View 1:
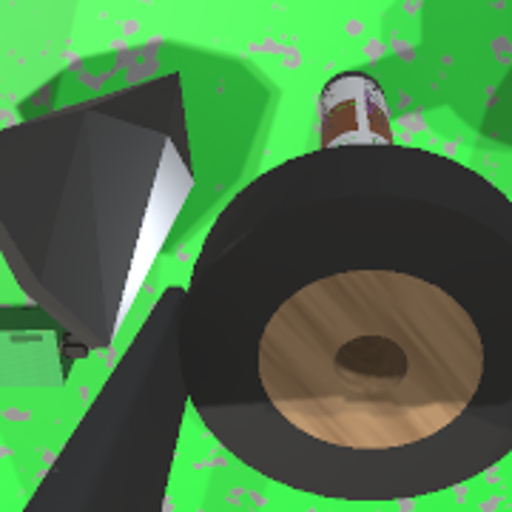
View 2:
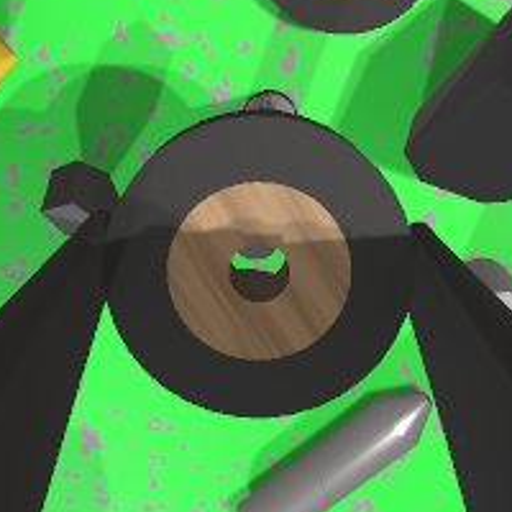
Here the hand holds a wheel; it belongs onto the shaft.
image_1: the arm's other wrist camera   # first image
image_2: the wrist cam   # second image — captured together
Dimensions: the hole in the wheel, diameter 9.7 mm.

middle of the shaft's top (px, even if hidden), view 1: [373, 297]
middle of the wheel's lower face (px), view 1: [370, 300]
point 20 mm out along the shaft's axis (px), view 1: [380, 367]
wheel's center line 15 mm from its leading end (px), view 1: [370, 365]
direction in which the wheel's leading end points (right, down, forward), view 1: [0.01, -0.57, 0.82]
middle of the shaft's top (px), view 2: [255, 238]
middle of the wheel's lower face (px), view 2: [258, 252]
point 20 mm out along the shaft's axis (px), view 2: [250, 280]
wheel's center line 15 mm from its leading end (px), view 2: [259, 273]
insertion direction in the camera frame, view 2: [0.05, -0.24, 0.97]
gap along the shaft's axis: 3 mm
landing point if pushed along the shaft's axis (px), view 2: [258, 245]
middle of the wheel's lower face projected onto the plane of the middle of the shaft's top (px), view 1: [369, 290]
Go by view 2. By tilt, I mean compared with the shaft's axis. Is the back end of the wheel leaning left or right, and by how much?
Right, 2°
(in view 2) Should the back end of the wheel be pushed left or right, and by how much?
Left, 2°
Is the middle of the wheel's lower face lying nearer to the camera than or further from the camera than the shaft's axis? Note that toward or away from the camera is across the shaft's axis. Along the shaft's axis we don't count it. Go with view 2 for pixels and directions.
further
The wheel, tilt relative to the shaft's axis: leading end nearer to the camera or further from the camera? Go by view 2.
further
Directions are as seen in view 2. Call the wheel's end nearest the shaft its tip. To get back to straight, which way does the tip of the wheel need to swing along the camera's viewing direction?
Toward the camera
